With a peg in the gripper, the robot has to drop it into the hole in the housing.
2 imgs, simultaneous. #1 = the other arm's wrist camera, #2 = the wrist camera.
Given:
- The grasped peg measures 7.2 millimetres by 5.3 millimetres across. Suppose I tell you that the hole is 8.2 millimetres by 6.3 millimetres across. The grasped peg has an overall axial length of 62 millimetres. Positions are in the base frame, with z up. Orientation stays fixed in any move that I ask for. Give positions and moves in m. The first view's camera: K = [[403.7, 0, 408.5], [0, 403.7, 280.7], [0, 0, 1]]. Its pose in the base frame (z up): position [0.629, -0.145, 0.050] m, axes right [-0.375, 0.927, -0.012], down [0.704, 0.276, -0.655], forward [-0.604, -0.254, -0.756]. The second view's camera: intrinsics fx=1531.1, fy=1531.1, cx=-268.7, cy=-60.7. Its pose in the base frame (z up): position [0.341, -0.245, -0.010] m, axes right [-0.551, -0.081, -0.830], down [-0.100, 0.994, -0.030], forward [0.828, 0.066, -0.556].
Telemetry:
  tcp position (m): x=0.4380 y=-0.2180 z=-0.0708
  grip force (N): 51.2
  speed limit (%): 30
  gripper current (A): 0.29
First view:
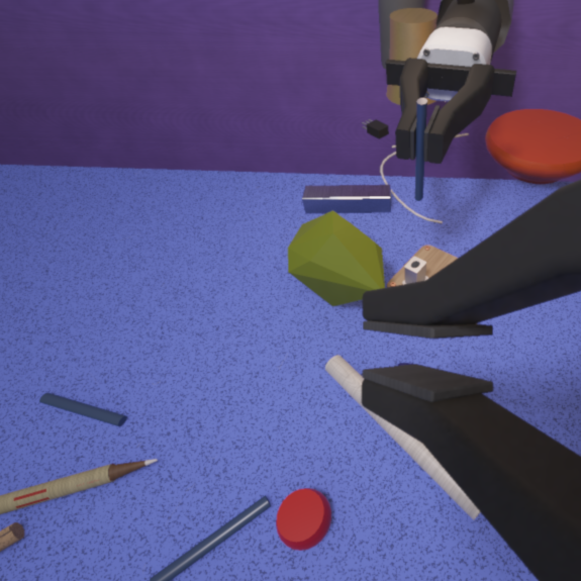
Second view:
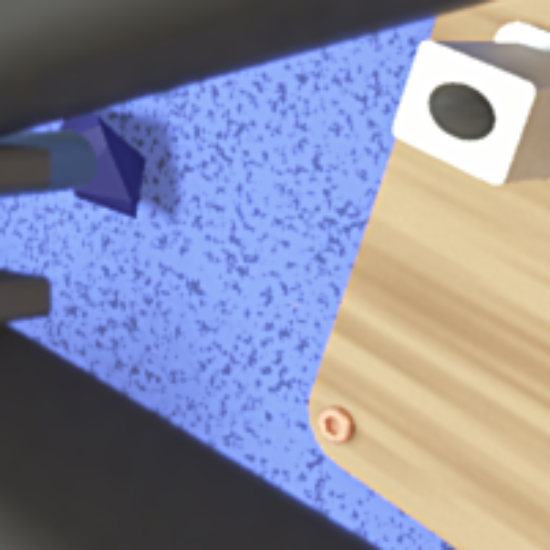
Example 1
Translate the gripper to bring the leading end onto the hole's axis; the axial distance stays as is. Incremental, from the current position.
x=0.0010 y=-0.0021 z=0.0000

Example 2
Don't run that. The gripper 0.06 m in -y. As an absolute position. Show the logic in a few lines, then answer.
Now at x=0.4380 y=-0.2180 z=-0.0708
Move by x=0.0000 y=-0.0600 z=0.0000
x: 0.4380 + 0.0000 = 0.4380
y: -0.2180 - 0.0600 = -0.2780
z: -0.0708 + 0.0000 = -0.0708
So: x=0.4380 y=-0.2780 z=-0.0708
